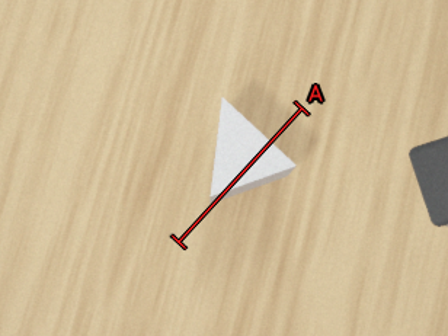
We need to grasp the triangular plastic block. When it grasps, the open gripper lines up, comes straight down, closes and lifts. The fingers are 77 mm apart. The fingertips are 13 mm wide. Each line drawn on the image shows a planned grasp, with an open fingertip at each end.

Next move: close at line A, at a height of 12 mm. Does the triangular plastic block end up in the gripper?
Yes.
